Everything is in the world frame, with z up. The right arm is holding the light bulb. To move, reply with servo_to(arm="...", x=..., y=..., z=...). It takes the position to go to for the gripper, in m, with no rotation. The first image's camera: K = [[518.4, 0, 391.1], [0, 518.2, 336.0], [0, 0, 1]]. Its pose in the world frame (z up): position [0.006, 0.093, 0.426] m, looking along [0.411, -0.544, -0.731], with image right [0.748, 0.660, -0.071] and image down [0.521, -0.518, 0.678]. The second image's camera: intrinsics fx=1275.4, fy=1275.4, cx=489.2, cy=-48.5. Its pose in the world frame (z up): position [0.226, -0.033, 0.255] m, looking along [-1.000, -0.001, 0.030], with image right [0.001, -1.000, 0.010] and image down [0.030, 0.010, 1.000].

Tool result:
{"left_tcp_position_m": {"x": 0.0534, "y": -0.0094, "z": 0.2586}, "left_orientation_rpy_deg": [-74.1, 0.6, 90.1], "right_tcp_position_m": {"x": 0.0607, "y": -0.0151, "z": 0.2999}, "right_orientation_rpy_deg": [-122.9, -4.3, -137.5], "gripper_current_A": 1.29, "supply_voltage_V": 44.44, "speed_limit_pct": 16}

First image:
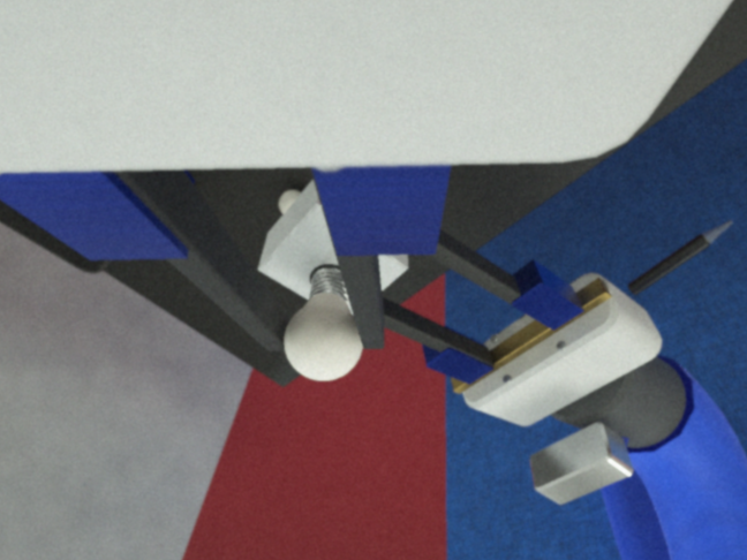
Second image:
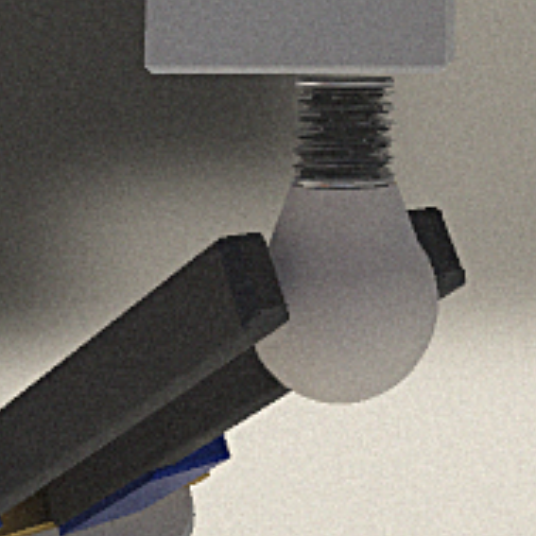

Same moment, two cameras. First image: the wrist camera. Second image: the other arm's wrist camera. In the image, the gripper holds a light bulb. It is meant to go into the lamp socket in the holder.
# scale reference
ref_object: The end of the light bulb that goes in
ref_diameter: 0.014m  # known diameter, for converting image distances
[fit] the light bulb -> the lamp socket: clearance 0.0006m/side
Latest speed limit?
16%
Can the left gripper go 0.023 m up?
servo_to(arm="left", x=0.0534, y=-0.0094, z=0.2816)
